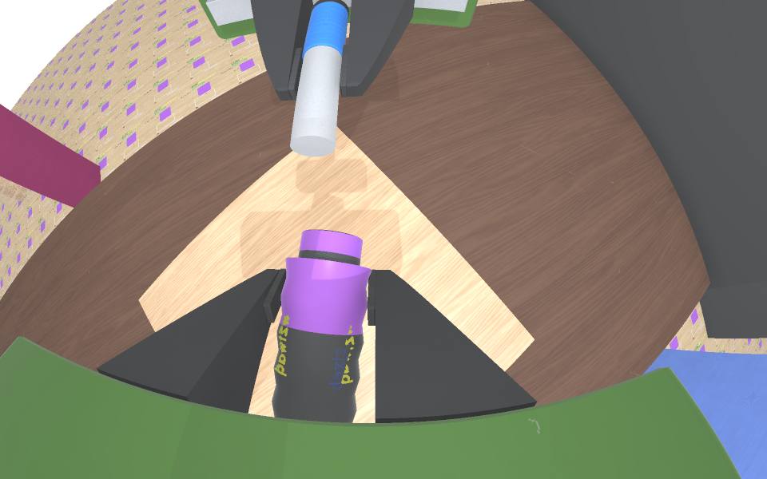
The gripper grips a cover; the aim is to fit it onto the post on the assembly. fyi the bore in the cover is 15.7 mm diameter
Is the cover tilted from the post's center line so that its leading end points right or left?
right

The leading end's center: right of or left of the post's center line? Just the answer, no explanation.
right

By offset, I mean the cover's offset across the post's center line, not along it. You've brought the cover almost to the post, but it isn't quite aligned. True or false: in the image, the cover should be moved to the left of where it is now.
True

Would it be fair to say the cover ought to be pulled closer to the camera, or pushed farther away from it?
pulled

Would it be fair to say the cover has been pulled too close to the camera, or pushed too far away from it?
pushed

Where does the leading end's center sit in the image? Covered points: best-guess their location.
(332, 236)

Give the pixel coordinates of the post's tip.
(312, 146)

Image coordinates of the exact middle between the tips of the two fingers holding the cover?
(327, 277)

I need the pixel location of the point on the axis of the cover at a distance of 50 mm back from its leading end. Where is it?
(316, 375)

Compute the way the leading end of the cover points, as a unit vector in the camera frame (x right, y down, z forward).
[0.11, -0.98, 0.20]

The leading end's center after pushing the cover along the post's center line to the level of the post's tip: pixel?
(334, 167)
